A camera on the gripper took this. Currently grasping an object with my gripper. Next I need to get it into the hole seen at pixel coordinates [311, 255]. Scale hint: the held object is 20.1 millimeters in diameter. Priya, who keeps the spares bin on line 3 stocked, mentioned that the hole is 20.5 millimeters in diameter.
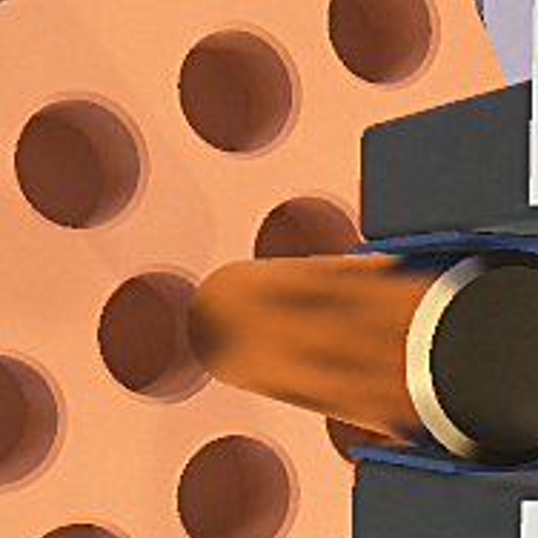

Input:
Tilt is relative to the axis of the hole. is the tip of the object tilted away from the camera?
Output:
yes
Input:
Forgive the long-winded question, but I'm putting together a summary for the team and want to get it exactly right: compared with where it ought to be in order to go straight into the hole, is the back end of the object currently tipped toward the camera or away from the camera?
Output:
Toward
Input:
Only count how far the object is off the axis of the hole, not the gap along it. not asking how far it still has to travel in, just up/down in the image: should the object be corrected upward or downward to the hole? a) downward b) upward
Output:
b
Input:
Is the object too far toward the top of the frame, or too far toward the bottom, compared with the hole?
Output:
Too far toward the bottom
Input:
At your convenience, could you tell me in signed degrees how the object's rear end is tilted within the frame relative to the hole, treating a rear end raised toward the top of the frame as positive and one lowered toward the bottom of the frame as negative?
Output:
-2°
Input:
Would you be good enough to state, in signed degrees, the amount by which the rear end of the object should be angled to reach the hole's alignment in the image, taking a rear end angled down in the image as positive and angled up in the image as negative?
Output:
-2°
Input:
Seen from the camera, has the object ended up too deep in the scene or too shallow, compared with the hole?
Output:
Too shallow
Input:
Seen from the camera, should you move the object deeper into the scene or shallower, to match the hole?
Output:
Deeper
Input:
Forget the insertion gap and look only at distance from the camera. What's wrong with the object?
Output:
Too close to the camera.
